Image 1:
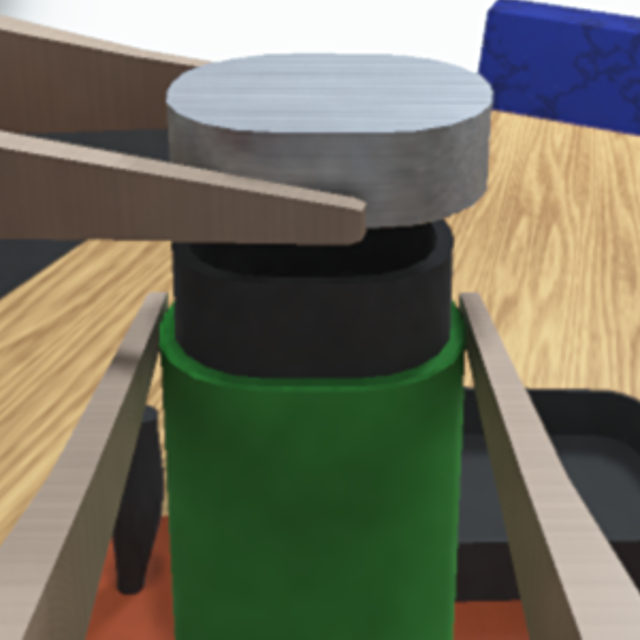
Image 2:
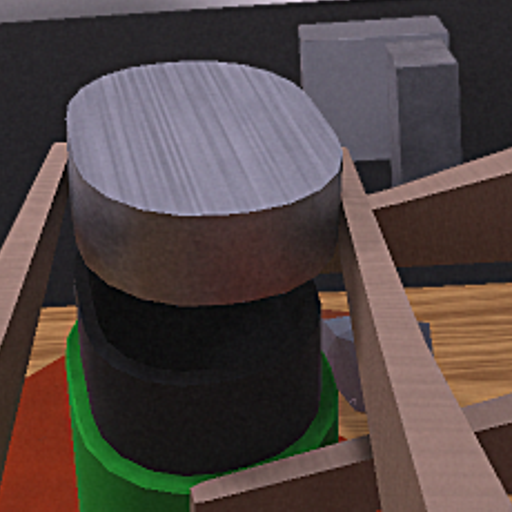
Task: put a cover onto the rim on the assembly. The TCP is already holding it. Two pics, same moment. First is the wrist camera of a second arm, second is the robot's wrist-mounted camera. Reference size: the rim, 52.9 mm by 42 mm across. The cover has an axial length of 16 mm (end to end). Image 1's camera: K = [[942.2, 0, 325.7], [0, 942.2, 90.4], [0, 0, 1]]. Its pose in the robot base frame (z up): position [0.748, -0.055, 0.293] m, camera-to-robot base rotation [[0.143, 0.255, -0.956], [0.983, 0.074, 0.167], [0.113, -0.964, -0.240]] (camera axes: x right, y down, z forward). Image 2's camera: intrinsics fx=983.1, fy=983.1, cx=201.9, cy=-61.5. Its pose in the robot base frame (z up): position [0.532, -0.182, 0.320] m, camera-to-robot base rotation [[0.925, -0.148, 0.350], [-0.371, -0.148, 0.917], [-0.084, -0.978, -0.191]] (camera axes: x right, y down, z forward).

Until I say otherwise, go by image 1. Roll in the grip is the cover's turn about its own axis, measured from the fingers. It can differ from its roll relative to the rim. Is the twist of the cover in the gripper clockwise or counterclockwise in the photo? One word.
counterclockwise
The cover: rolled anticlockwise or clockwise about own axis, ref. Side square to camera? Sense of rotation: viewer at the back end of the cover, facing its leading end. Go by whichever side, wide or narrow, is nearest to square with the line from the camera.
Clockwise
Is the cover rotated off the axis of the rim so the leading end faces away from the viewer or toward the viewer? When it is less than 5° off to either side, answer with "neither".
neither
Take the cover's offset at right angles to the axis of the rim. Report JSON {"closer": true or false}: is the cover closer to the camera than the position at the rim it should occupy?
{"closer": true}
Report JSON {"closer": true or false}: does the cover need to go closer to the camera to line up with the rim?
{"closer": false}
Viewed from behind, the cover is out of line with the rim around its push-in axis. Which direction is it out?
Clockwise
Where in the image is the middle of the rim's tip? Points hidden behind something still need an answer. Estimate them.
(312, 232)
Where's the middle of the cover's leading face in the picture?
(330, 172)
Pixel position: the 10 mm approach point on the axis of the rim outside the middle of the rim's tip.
(312, 183)
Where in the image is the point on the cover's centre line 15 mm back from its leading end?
(329, 94)
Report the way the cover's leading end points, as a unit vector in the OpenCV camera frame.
[0.01, 0.95, 0.30]
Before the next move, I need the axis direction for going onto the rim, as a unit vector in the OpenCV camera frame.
[0.00, 0.97, 0.26]
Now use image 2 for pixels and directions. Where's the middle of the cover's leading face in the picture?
(198, 206)
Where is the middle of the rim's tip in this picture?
(192, 280)
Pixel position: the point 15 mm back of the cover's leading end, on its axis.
(199, 132)
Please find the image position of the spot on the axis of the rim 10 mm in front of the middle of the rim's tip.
(190, 232)
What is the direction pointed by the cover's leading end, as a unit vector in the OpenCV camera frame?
[-0.01, 0.96, 0.29]
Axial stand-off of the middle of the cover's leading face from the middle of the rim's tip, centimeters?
1.30 cm
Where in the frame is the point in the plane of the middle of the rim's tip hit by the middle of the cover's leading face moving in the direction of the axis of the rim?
(201, 267)
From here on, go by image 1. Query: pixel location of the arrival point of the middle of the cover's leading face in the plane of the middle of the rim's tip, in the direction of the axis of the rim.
(329, 238)
